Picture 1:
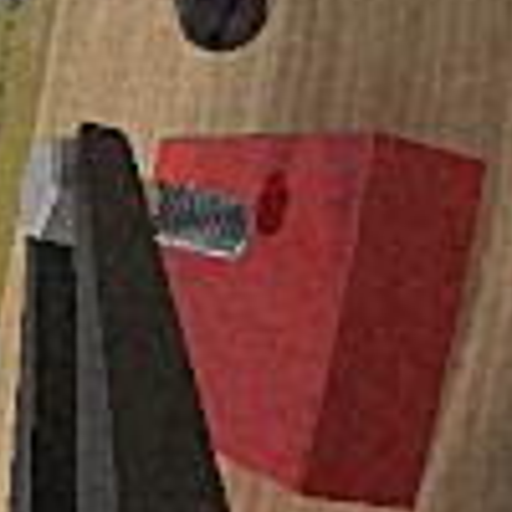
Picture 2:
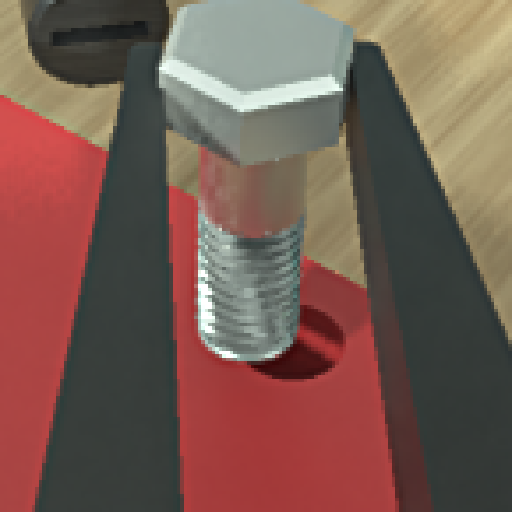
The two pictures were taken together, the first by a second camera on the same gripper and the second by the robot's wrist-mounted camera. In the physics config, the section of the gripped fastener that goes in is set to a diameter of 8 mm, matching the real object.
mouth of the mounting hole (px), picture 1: (272, 204)
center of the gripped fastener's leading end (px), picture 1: (238, 228)
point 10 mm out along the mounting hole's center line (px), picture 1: (203, 188)
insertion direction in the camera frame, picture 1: [0.95, 0.20, 0.24]
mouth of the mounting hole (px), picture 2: (290, 340)
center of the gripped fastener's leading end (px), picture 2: (247, 328)
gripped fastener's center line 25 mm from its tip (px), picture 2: (257, 72)
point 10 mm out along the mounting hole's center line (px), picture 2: (295, 248)
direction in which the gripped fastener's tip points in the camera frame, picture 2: [0.00, 0.77, 0.64]
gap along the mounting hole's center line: 3.4 mm
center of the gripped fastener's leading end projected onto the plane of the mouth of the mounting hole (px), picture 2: (246, 359)
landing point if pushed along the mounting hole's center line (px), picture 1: (261, 233)
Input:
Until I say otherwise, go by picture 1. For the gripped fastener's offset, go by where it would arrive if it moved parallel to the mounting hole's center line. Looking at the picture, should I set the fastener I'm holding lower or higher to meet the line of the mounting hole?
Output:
higher
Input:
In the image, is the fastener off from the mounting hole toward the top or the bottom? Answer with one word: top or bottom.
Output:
bottom
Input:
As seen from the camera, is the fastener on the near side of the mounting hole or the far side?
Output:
far
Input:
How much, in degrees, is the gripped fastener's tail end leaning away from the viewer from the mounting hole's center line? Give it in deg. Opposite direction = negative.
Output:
0
